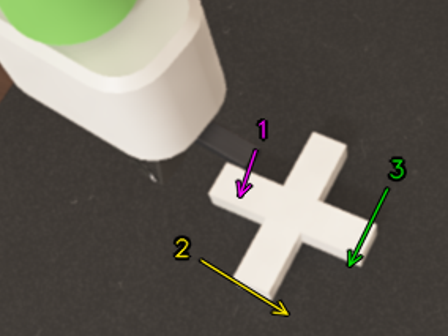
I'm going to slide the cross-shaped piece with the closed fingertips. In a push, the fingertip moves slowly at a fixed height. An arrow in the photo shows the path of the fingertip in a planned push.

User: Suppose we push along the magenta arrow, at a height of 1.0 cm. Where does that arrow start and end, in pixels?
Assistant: From (255, 150) to (240, 195)

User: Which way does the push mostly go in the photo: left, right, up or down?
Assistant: down

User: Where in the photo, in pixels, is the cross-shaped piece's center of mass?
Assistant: (293, 213)

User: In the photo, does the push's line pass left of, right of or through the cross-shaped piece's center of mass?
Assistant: Left of it

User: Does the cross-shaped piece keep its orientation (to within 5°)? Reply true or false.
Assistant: false
